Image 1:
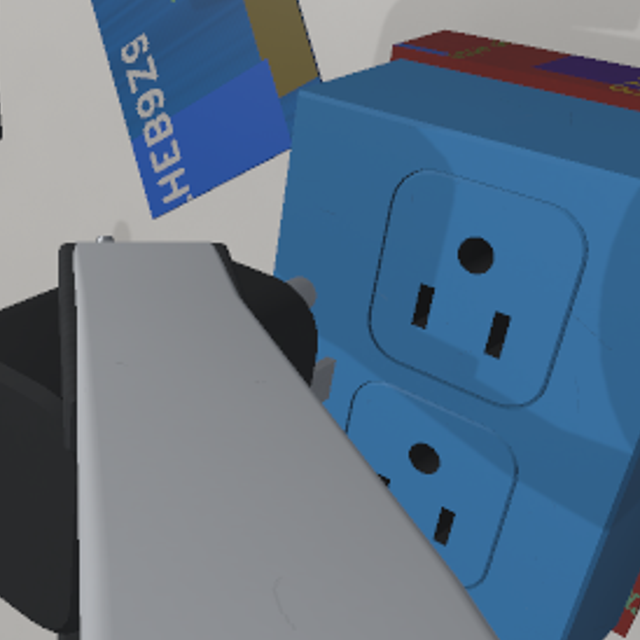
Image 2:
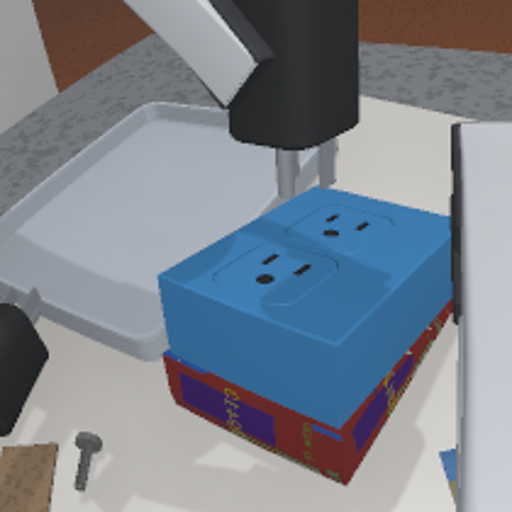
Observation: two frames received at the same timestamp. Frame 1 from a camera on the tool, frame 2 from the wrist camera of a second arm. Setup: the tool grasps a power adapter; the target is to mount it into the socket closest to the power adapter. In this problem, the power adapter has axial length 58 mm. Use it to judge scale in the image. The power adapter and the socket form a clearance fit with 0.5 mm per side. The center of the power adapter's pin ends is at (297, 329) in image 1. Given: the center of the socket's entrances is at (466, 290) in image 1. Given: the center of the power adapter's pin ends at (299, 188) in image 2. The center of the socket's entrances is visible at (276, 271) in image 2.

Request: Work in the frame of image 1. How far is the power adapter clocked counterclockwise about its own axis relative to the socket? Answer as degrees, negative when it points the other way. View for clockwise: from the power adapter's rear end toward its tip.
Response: 0
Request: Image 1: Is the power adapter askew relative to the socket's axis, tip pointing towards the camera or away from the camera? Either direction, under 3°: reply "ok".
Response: ok
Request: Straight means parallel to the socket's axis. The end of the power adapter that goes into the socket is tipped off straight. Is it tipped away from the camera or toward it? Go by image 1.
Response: away
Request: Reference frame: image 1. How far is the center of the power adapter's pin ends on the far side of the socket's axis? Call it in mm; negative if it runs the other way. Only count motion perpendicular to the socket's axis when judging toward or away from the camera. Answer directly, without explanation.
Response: 6.7
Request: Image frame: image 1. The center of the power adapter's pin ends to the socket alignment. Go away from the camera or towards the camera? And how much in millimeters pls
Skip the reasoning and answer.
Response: 6.7 mm towards
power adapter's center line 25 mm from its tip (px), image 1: (185, 388)
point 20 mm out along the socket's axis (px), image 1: (393, 332)
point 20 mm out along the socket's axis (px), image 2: (273, 212)
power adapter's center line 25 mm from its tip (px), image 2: (294, 102)
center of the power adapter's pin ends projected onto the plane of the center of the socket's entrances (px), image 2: (301, 279)
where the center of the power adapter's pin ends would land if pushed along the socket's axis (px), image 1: (411, 270)
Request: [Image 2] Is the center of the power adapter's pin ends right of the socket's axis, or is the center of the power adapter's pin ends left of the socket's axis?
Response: right
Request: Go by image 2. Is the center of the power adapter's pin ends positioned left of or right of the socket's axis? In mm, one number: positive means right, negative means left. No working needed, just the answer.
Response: 7.6
